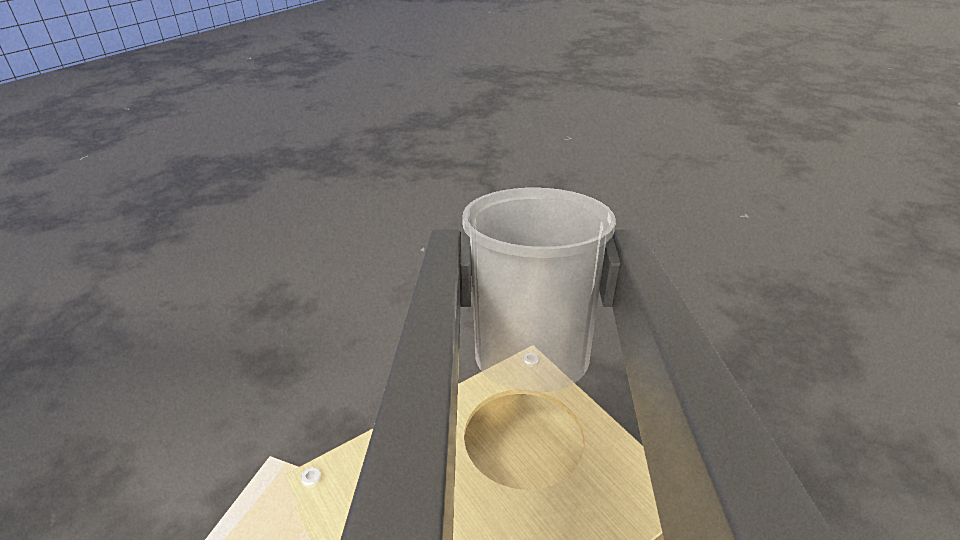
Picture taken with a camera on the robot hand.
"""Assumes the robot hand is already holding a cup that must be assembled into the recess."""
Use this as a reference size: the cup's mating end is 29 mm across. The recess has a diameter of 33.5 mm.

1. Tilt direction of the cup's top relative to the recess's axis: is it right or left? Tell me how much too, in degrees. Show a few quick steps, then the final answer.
Lower end at x=532, y=355
30 mm back along its center line: x=536, y=250
If it were straight, that would be at x=539, y=260
The difference has a component of 3.3 px left
At about 4.41 px/mm, that's 3.3 / 4.41 = 0.7 mm
Its top leans asin(0.7 / 30) = 1° that way, so its lower end points right
Answer: 1° left
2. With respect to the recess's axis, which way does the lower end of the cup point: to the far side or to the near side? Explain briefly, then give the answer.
If it were straight, the cup would be seen about 44° from end-on
It's seen about 53° from end-on
Its top leans 53 - 44 = 9° to the far side, so its lower end points to the near side
Answer: near side
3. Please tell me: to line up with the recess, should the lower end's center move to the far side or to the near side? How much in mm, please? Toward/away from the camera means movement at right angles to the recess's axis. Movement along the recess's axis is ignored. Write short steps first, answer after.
Lower end at x=532, y=355, recess at x=524, y=435
Gap along the axis ≈ 27.7 mm
Pushed straight in, it lands at x=526, y=423
Its miss has a component of 11.8 px to the far side
Scale that way ≈ 2.91 px/mm
Offset = 11.8 / 2.91 = 4.1 mm
Answer: 4.1 mm to the near side
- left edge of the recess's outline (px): x=464, y=429
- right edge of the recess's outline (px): x=584, y=441
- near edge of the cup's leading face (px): x=529, y=392
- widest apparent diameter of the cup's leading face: 114 px
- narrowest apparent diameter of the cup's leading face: 69 px
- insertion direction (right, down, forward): [0.00, 0.79, 0.61]
